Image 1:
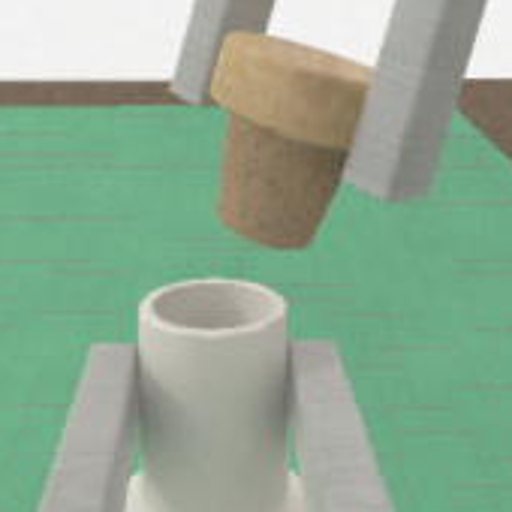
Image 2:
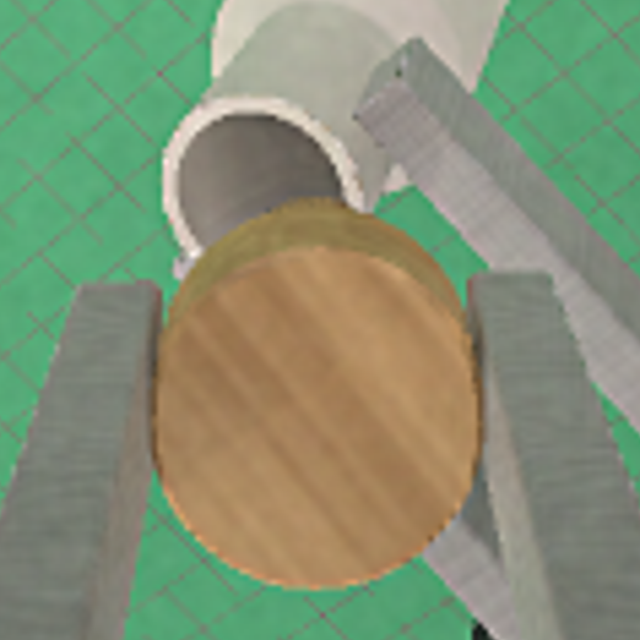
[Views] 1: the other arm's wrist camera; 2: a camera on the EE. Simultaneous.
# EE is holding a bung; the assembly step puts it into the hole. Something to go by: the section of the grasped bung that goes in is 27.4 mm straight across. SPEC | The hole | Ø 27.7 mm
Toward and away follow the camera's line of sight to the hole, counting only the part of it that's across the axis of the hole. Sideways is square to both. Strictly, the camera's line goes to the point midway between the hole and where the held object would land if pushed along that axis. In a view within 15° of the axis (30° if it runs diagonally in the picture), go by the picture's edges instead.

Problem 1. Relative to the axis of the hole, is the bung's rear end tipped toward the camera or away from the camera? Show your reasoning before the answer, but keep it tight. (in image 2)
Leading end at (314, 271)
30 mm back along its center line: (316, 384)
If it were straight, that would be at (247, 410)
The difference has a component of 51.9 px toward the camera
At about 7.34 px/mm, that's 51.9 / 7.34 = 7.1 mm
Its rear end leans asin(7.1 / 30) = 14° that way, so its leading end points away from the camera
Final answer: Toward
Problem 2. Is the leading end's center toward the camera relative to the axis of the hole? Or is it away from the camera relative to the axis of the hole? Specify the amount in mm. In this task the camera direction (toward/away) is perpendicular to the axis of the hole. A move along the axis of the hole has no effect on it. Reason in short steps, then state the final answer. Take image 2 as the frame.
Image 2: leading end at (314, 271), hole at (260, 197)
Image 1: leading end at (263, 226), hole at (212, 304)
Let g be the gap along the axis, d the offset away from image 2's camera, and s the offset to the right in image 2
s ≈ 12.0 mm
In image 2 it looks 3.9 mm out along the axis: 0.55 g + 0.84 d - 0.04 s = 3.9
In image 1 it looks 15.3 mm out along the axis: 0.94 g - 0.11 d - 0.33 s = 15.3
Solving: g = 19.6 mm, d = -7.6 mm
Final answer: Toward, 7.6 mm
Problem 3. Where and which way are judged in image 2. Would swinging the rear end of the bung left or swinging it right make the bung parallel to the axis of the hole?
Left
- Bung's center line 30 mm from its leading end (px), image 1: (302, 93)
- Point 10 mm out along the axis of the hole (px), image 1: (212, 259)
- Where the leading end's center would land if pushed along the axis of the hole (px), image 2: (348, 201)
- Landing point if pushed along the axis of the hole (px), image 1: (264, 319)
